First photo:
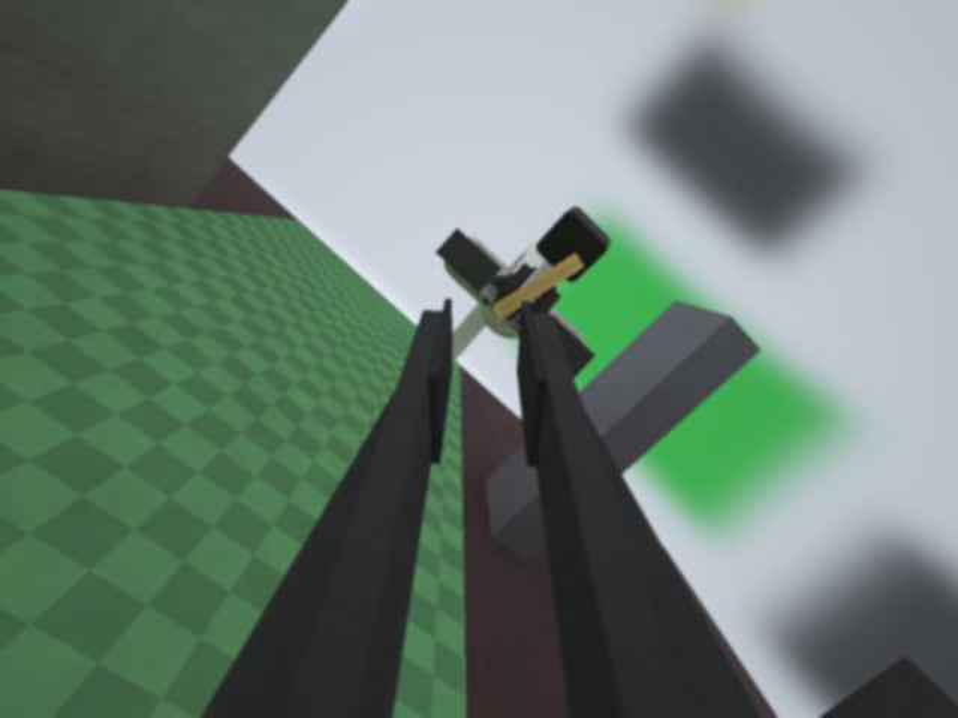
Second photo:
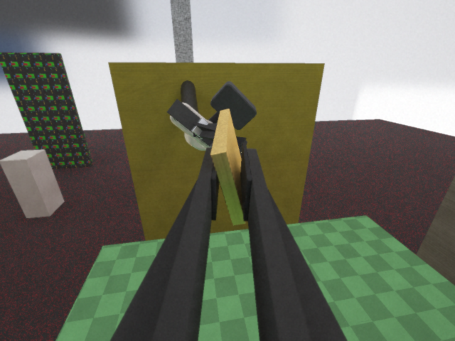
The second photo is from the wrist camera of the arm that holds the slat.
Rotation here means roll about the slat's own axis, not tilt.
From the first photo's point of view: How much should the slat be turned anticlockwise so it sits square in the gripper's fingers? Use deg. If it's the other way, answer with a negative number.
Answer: 15

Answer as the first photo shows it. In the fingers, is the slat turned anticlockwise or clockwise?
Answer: clockwise

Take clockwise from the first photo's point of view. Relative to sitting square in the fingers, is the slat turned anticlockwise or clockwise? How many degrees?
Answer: 15 degrees clockwise

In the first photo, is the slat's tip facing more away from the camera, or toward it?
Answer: toward

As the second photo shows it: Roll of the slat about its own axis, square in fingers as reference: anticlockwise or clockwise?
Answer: anticlockwise
